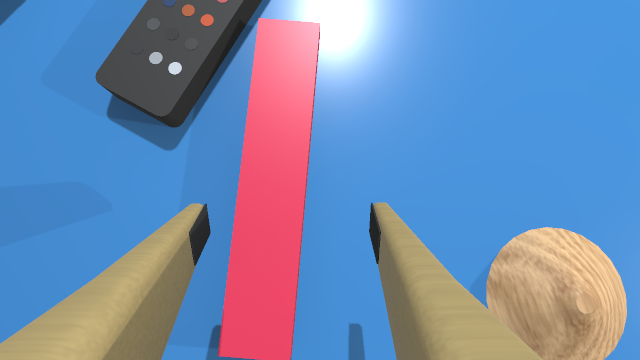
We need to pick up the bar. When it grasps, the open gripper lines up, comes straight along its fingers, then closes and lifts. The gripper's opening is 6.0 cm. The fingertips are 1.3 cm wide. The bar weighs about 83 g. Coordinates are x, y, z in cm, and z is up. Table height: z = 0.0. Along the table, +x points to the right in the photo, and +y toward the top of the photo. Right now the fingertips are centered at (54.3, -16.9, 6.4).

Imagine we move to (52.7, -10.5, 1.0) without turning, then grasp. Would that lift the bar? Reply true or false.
true

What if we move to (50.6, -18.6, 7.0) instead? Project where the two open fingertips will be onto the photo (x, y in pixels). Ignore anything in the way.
(94, 267) and (268, 266)
